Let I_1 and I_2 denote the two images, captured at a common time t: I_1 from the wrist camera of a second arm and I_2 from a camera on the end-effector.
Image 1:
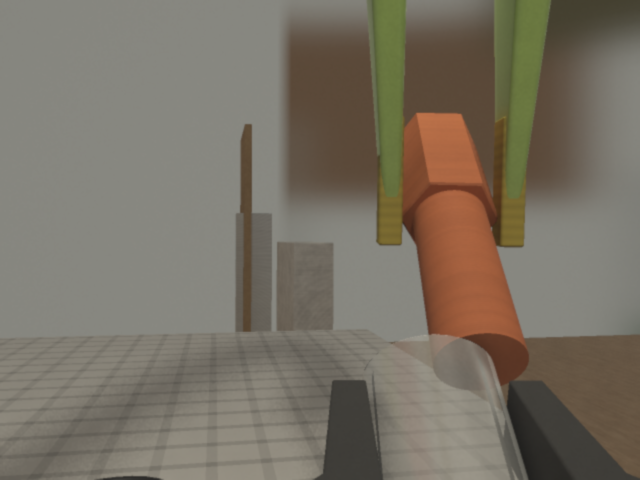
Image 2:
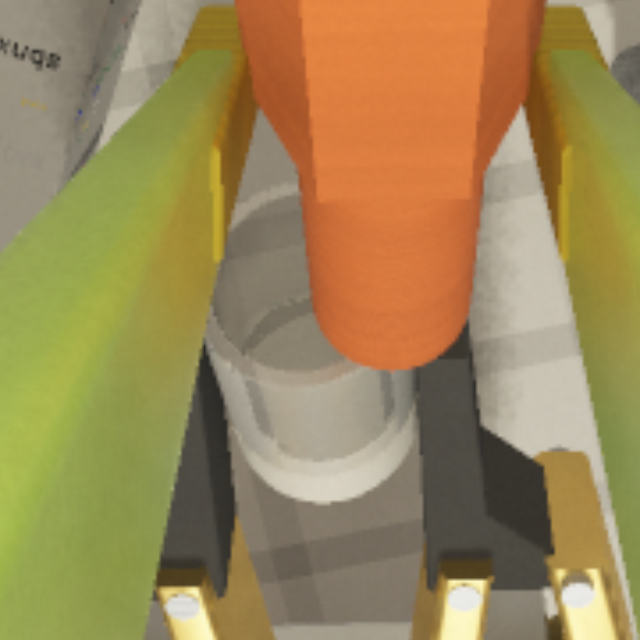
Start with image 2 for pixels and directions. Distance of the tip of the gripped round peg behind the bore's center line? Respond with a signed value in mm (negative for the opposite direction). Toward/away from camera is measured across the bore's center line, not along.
-4.1
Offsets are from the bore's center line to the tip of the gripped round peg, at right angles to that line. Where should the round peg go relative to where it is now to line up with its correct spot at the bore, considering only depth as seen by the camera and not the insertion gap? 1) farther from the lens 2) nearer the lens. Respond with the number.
1
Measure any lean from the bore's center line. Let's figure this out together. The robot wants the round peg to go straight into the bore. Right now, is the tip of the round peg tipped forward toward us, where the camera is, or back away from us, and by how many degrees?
Back away from us, 2 degrees.
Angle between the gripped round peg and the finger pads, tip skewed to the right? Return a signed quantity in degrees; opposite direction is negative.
0
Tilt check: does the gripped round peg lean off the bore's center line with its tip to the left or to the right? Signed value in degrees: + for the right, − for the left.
-2
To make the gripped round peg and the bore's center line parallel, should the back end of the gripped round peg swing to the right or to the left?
Left
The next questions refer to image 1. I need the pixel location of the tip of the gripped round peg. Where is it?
(480, 363)
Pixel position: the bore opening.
(427, 377)
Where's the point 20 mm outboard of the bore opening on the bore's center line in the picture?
(414, 307)
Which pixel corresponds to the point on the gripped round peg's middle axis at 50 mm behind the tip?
(448, 214)
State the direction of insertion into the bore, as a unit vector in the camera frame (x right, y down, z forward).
[0.00, 0.63, -0.77]
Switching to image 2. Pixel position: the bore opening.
(303, 278)
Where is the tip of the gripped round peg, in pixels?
(391, 289)
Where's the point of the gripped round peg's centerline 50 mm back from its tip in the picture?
(391, 76)
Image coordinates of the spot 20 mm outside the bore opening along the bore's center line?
(287, 200)
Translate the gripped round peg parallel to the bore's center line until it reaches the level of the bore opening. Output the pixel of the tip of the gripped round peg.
(391, 295)
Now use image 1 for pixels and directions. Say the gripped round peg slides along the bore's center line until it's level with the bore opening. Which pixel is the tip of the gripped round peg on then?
(482, 369)
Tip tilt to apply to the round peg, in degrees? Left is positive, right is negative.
-3°
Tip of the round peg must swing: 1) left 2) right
2
